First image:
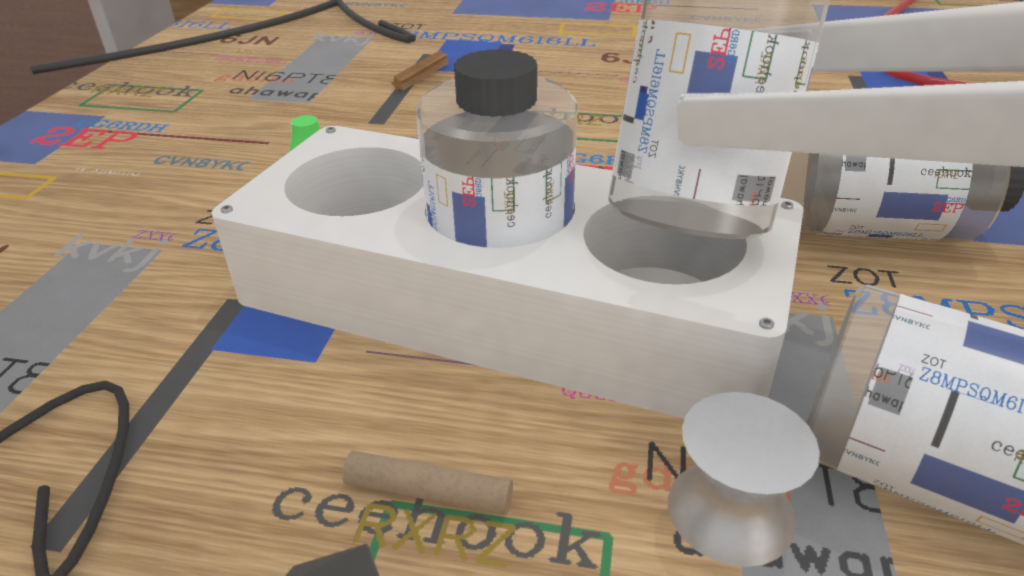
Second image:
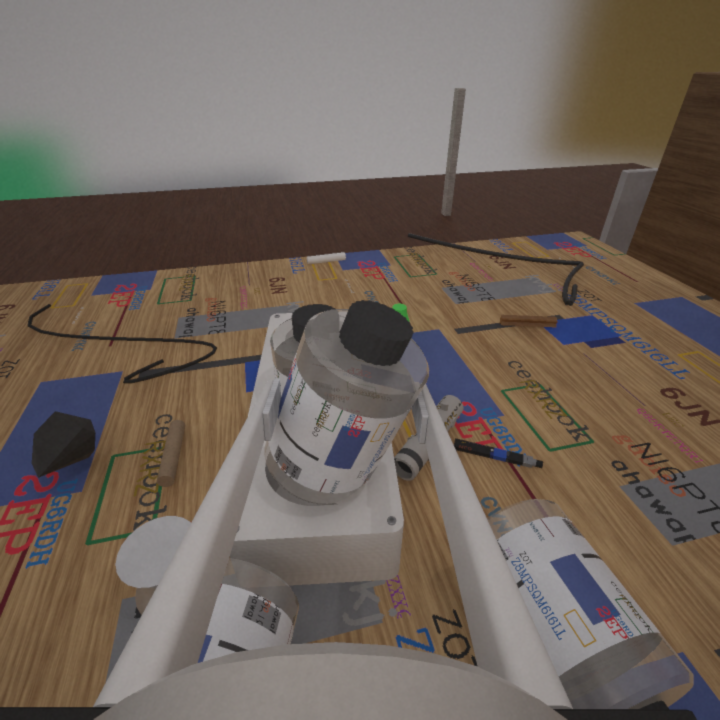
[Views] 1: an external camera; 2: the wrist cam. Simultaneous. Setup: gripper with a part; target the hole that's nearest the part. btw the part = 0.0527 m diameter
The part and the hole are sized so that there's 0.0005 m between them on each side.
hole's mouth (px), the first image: (664, 236)
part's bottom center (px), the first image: (687, 217)
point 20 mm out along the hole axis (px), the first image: (670, 183)
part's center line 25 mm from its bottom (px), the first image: (703, 140)
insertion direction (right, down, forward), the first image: [0.02, 0.80, 0.60]
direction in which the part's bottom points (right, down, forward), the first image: [-0.13, 0.94, 0.32]
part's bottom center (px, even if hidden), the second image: (317, 459)
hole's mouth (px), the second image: (318, 461)
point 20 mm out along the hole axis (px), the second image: (316, 433)
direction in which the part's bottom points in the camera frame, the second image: [-0.35, 0.76, 0.55]
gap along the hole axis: 8.6 mm
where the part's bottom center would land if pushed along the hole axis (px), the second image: (318, 471)
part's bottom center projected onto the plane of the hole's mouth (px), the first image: (684, 239)
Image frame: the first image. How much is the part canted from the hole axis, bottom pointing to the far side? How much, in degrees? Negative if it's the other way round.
-20
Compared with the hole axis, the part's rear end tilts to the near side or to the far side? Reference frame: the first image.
far side
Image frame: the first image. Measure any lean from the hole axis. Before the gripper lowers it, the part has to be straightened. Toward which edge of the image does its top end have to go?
Left
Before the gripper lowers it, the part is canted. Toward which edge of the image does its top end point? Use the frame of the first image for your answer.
Right
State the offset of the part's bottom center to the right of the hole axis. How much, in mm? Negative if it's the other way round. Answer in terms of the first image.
+6.6
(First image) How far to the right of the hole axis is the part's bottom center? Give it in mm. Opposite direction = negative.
+6.6
